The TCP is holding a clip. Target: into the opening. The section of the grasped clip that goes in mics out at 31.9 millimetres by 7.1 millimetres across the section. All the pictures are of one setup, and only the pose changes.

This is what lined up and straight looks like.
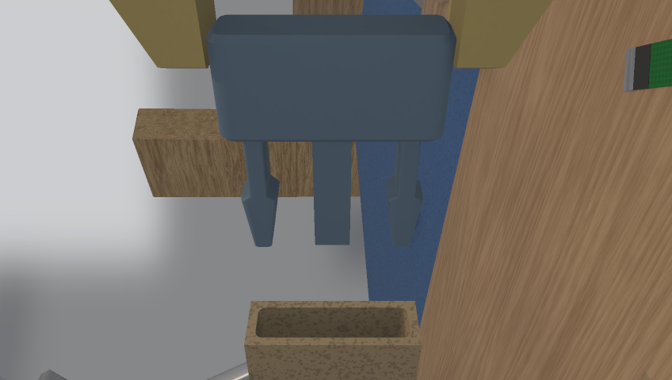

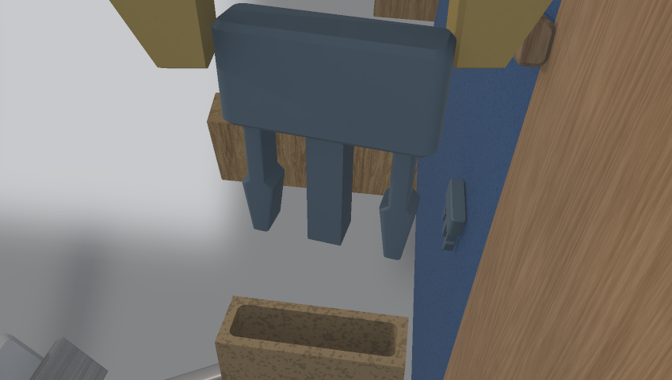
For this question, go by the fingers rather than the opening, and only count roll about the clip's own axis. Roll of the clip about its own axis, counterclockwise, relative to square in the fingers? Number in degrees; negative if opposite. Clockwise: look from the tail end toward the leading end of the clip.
-17
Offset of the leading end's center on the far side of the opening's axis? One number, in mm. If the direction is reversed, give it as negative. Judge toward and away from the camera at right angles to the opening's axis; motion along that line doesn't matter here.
8.0
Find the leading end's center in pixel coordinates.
(329, 231)
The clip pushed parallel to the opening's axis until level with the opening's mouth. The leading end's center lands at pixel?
(329, 298)

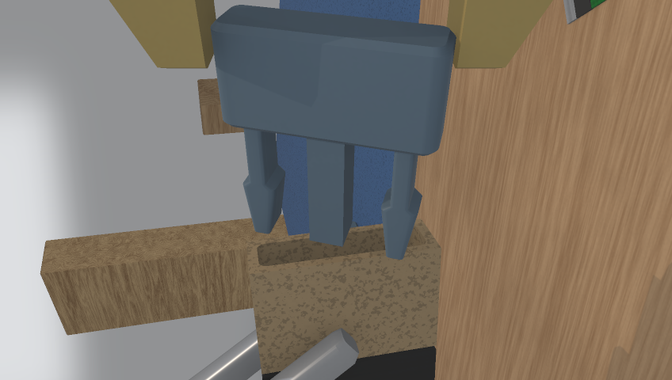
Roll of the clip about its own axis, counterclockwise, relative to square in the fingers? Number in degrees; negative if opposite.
-16
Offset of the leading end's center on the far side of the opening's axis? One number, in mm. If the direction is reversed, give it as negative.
-2.8
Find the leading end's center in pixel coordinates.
(331, 233)
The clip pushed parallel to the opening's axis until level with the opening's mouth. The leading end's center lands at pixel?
(332, 252)

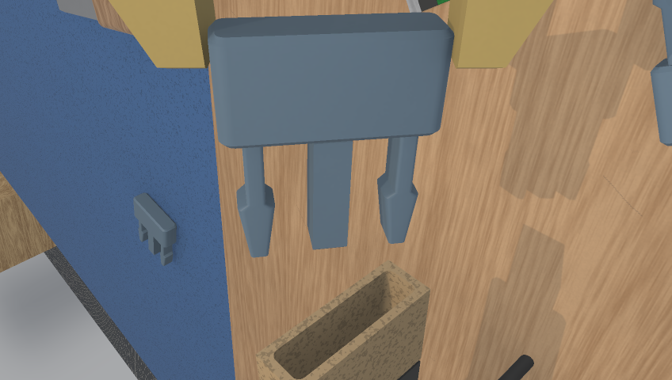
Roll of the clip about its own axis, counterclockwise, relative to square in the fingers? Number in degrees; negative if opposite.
10
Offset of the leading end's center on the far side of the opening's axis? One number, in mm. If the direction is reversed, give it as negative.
4.7
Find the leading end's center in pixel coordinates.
(326, 237)
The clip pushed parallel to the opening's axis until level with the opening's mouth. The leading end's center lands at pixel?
(328, 301)

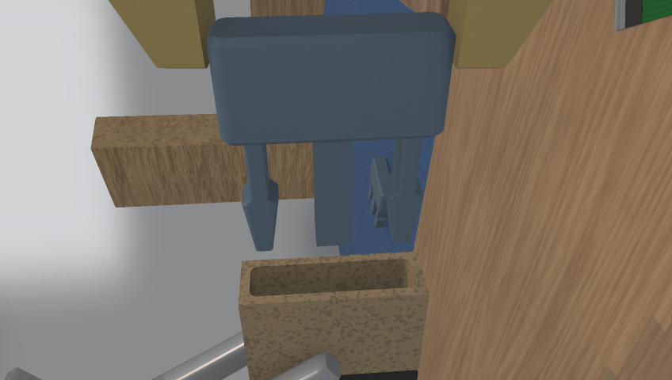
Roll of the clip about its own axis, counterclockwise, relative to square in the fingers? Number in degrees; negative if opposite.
4
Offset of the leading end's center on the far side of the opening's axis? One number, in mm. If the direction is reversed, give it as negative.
-0.1
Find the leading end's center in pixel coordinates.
(332, 234)
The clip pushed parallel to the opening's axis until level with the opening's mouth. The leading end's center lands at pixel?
(332, 277)

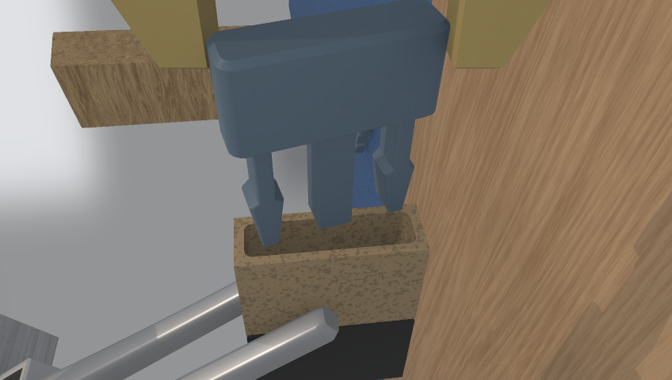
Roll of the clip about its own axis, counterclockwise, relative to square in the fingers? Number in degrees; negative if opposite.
21
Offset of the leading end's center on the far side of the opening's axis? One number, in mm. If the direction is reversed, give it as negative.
3.6
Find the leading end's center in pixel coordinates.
(329, 214)
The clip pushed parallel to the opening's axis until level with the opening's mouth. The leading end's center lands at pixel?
(329, 219)

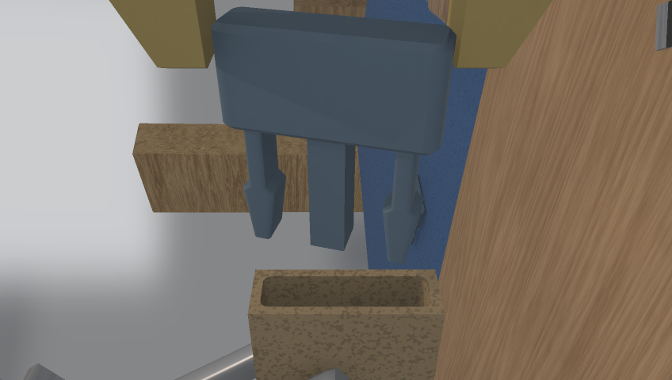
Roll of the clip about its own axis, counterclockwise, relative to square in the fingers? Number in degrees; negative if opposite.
-16
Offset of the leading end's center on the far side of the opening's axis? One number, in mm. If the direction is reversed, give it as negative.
2.3
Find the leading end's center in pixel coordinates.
(332, 238)
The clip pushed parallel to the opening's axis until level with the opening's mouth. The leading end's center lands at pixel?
(332, 282)

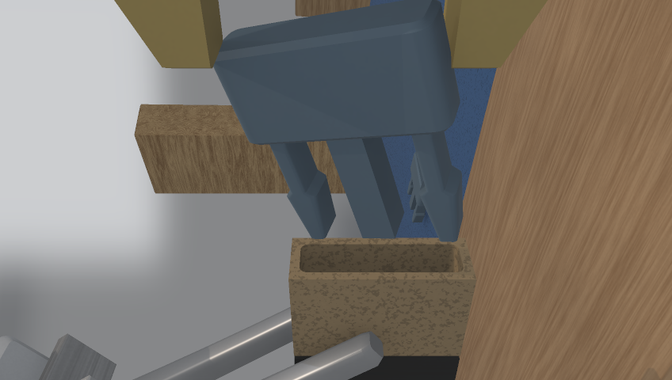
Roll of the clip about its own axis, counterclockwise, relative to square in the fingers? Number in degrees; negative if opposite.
-20
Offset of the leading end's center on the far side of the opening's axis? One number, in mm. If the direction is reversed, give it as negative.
-3.3
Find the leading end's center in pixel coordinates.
(384, 226)
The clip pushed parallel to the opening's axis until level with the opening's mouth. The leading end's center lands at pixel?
(381, 269)
